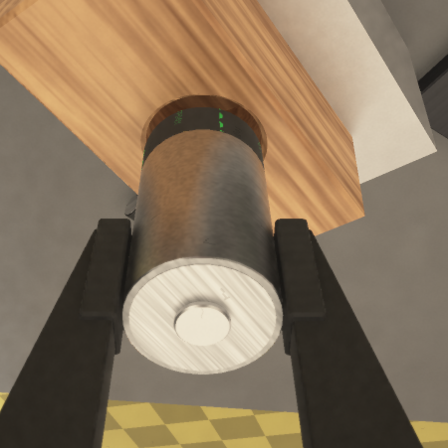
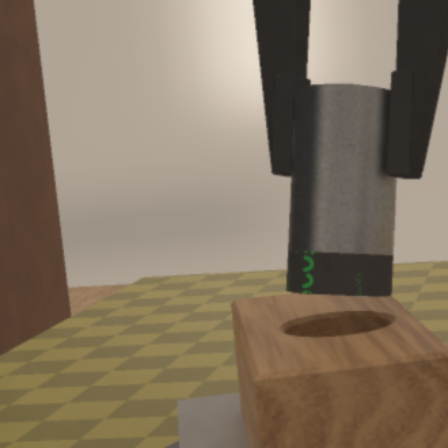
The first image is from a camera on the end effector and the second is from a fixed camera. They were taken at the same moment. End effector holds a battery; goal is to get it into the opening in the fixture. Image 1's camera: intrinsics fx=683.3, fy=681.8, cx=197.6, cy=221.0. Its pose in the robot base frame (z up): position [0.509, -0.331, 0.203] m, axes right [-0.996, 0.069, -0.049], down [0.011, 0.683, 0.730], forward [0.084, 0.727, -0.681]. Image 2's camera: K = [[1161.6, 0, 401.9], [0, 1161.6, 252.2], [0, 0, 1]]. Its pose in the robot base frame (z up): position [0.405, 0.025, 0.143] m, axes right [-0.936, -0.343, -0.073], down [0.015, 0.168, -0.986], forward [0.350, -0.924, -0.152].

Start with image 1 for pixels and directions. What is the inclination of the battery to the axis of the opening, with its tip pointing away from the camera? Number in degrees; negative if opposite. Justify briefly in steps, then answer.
Tip at (202, 159)
50 mm back along its center line: (202, 321)
If it were straight, that would be at (189, 357)
The difference has a component of 32.5 px nearer to the camera
At about 3.37 px/mm, that's 32.5 / 3.37 = 9.6 mm
Its tail end leans asin(9.6 / 50) = 11° that way, so its tip points further from the camera
So: 11
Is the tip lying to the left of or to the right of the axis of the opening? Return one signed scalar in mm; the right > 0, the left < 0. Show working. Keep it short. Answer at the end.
Tip at (202, 159), opening at (203, 145)
Gap along the axis ≈ 6.9 mm
Pushed straight in, it lands at (204, 139)
Its miss has a component of 0.0 px to the left
Scale that way ≈ 4.42 px/mm
Offset = 0.0 / 4.42 = 0.0 mm
So: 0.0
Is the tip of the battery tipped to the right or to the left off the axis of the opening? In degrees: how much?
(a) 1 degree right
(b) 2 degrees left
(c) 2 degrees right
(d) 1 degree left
b
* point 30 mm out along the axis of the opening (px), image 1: (197, 245)
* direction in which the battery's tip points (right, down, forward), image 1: [0.01, -0.59, 0.81]
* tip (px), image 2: (338, 294)
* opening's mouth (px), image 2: (337, 323)
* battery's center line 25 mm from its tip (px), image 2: (343, 192)
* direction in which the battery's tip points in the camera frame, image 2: [-0.04, 1.00, -0.01]
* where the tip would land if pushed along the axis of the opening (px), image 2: (341, 321)
